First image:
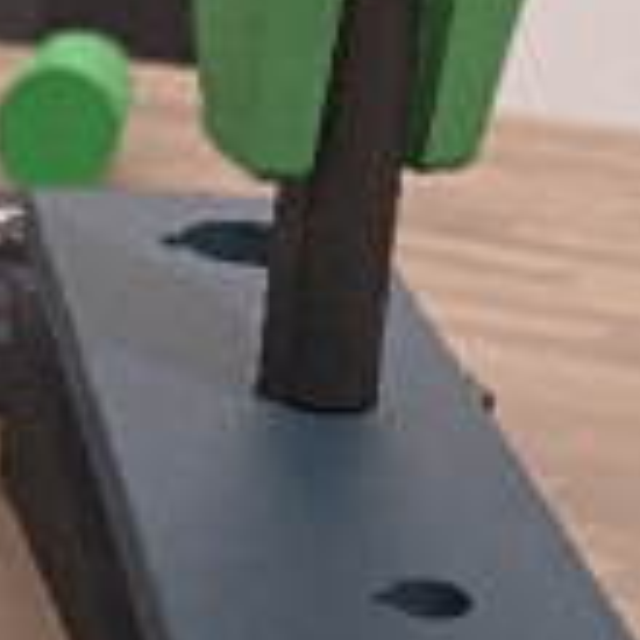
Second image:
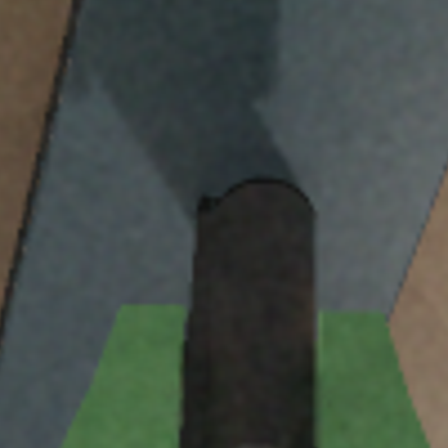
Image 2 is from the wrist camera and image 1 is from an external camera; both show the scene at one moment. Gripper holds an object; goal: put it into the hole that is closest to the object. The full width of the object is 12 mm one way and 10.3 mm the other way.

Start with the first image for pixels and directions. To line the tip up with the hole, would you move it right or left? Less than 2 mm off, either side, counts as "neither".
neither
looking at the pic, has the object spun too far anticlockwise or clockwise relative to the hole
anticlockwise
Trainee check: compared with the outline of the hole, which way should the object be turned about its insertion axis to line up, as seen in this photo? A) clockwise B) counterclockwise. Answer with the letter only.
A
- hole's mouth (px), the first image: (324, 394)
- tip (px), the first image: (325, 392)
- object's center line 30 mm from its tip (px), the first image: (356, 98)
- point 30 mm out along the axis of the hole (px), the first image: (358, 99)
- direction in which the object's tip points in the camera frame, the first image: [-0.11, 0.98, 0.19]
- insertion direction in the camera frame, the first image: [-0.11, 0.98, 0.19]
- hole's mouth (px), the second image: (264, 221)
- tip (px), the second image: (264, 223)
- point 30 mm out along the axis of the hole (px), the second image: (261, 402)
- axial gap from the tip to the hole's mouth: 0 mm
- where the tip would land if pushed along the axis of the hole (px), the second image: (264, 222)
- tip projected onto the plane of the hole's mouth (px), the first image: (324, 394)
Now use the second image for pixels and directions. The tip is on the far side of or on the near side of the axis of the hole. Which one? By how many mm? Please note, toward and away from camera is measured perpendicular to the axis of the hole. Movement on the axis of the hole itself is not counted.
0 mm
